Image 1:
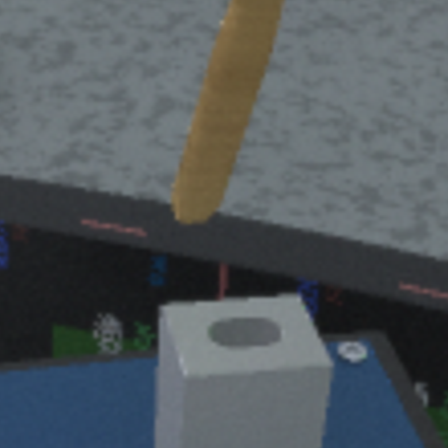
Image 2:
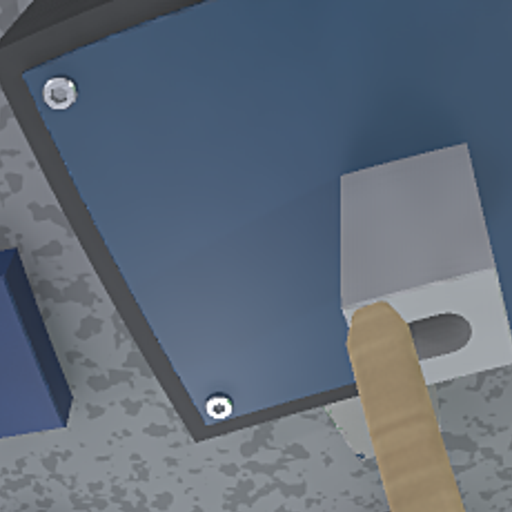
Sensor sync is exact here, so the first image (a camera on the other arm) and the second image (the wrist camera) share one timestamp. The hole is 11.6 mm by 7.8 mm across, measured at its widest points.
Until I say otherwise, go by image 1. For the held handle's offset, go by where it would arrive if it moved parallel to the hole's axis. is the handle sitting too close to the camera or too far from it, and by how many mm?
too far from the camera, 14 mm
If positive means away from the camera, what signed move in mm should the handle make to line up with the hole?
-14 mm
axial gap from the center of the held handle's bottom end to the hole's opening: 11 mm
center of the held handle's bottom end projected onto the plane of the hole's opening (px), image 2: [367, 260]
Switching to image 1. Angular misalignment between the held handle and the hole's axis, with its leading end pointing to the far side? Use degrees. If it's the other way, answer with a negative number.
16.5
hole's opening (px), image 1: [245, 332]
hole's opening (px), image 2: [433, 337]
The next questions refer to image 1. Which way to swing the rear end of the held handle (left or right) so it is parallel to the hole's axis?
left
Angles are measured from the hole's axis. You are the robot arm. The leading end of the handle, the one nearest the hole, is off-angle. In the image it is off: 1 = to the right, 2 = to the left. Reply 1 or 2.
2
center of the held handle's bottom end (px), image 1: [191, 216]
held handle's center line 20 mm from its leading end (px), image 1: [218, 127]
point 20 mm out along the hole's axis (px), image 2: [447, 431]
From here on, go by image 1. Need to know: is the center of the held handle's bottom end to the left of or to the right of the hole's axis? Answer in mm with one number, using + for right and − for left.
-10
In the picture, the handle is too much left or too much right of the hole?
Too much left
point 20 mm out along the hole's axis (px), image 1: [255, 220]
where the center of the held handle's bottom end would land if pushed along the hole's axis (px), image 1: [187, 277]
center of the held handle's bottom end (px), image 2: [370, 310]
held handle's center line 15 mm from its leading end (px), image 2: [397, 408]
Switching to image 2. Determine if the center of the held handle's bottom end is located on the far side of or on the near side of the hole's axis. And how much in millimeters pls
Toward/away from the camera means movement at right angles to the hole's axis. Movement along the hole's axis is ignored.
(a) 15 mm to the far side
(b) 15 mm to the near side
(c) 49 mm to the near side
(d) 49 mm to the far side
b
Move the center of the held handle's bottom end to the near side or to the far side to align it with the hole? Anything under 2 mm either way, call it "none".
far side
